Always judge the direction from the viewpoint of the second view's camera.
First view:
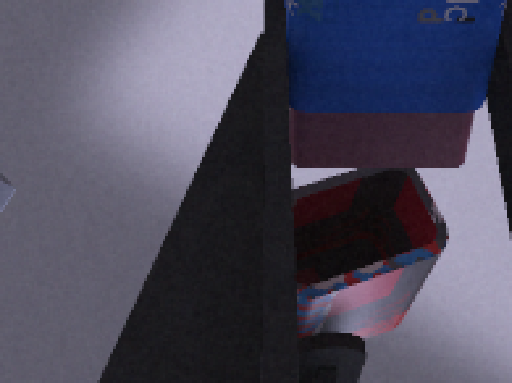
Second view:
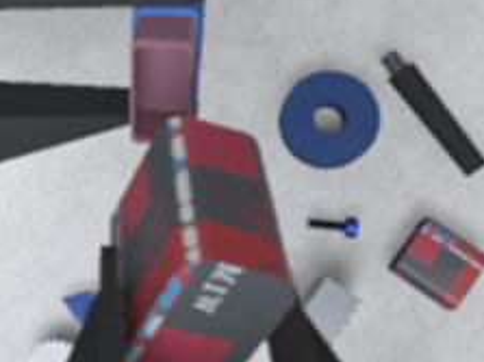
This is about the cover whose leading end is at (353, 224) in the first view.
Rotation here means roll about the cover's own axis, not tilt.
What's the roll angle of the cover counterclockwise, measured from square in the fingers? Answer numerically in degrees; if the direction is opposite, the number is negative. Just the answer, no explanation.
-20
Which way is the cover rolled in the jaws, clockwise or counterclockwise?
Clockwise
